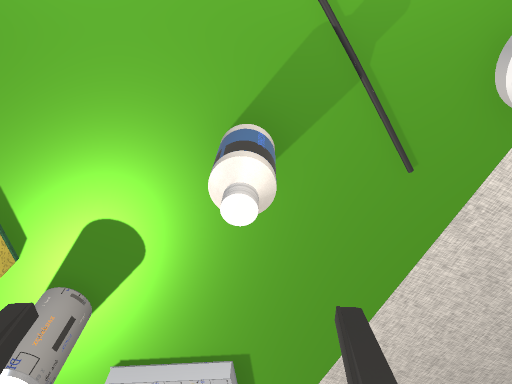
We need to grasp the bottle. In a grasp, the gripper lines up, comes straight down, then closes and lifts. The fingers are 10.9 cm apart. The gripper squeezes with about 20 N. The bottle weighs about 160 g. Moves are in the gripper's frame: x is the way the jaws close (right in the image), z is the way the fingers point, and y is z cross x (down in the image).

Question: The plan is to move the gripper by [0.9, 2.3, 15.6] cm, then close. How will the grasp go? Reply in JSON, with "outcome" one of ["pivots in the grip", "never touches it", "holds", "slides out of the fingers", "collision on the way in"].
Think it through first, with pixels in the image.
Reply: Open fingertips: [170, 178] and [311, 178]
Their height above the table: 9.2 cm
Way in: clear.
The fingers overlap it by 2.5 cm from their tips.
They meet a corner or a slope.
That's too steep for friction to hold.
Answer: {"outcome": "slides out of the fingers"}
